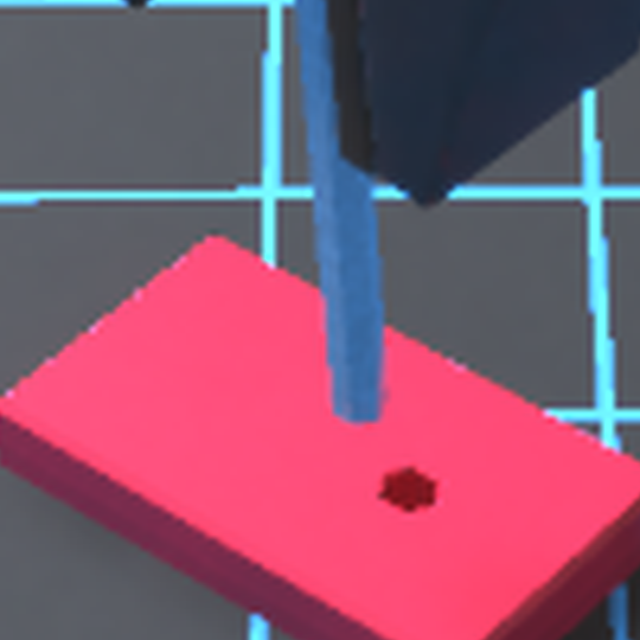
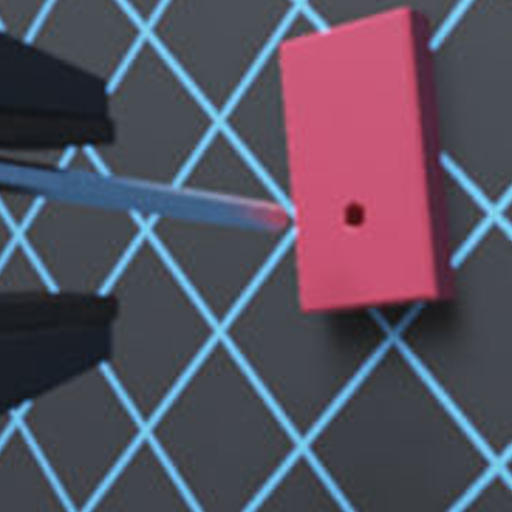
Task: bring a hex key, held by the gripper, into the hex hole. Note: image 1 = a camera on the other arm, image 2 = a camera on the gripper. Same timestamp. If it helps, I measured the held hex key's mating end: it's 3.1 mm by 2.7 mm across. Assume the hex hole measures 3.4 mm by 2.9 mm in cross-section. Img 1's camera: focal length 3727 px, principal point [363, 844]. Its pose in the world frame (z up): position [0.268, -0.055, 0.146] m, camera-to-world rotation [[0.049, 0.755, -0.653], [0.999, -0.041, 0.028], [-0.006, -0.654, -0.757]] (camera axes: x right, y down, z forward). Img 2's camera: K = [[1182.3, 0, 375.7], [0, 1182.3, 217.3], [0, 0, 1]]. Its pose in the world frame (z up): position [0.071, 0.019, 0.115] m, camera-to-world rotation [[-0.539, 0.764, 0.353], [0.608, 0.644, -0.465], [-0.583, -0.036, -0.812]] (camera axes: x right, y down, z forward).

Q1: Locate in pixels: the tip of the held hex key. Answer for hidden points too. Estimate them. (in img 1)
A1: [361, 410]
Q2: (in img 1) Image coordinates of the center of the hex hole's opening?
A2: [411, 488]
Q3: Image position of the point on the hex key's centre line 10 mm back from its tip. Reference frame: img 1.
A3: [348, 257]
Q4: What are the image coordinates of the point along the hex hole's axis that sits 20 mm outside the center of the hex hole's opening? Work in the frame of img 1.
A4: [412, 200]
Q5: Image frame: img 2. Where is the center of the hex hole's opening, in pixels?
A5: [353, 216]
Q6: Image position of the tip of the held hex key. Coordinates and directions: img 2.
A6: [278, 218]
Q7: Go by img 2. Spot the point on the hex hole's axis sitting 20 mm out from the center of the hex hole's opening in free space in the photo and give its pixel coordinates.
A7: [236, 209]
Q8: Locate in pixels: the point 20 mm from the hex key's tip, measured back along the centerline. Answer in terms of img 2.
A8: [145, 197]
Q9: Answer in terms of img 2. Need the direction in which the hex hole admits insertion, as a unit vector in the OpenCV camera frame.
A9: [0.58, 0.04, 0.81]
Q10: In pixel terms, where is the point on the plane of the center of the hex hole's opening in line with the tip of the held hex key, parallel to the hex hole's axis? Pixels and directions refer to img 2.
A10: [325, 220]
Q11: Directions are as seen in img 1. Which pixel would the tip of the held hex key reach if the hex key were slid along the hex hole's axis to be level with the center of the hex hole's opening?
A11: [362, 529]
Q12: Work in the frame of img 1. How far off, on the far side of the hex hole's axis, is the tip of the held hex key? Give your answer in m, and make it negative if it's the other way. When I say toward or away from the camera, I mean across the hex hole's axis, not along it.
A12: -0.0031
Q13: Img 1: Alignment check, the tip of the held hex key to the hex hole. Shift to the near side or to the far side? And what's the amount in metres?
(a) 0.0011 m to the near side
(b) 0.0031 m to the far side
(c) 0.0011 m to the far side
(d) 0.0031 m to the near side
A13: b
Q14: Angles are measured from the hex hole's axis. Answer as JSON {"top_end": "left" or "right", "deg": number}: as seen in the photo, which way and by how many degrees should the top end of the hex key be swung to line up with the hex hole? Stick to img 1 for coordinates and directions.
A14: {"top_end": "right", "deg": 3}
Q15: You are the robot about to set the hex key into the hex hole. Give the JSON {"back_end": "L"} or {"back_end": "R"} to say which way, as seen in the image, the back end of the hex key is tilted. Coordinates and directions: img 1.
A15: {"back_end": "L"}
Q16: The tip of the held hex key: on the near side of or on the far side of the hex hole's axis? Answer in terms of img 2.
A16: far side
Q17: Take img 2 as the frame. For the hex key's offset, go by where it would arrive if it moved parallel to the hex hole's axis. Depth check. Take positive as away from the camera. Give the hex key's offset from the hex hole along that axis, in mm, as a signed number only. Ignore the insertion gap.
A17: +4.1
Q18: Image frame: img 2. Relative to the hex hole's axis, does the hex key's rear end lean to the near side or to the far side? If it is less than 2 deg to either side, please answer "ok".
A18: ok
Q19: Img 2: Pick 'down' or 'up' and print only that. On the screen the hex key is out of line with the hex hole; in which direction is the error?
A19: down
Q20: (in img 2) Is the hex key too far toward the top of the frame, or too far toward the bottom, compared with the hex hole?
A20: Too far toward the bottom
